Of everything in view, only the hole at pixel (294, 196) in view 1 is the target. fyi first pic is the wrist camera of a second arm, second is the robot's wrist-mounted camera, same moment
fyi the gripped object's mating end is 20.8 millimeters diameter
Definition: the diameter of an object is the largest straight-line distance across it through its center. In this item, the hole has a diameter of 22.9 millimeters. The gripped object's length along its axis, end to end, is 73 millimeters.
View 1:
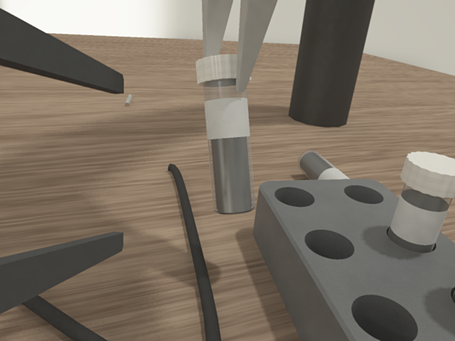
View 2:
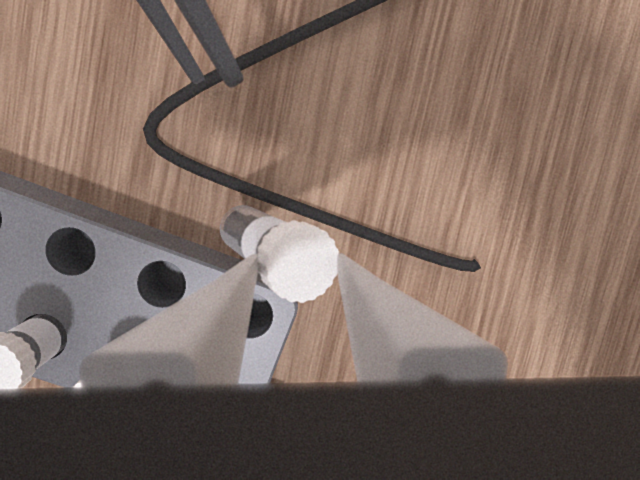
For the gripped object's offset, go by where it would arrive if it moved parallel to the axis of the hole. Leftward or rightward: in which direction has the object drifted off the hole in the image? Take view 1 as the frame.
Leftward
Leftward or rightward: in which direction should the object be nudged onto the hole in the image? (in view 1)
Rightward
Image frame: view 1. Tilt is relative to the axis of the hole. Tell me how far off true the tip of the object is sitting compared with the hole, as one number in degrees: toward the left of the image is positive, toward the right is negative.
-12°
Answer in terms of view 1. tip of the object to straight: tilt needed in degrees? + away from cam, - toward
+19°
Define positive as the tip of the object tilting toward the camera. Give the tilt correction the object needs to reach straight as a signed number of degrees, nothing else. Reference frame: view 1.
-19
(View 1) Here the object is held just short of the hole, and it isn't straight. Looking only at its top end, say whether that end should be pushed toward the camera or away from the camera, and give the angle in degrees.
Toward the camera, 19°
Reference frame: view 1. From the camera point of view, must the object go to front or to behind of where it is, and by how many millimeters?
To behind, 31 mm
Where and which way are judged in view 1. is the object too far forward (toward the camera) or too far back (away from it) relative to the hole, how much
too far forward, 31 mm
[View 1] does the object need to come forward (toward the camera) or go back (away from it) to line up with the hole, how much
back, 31 mm
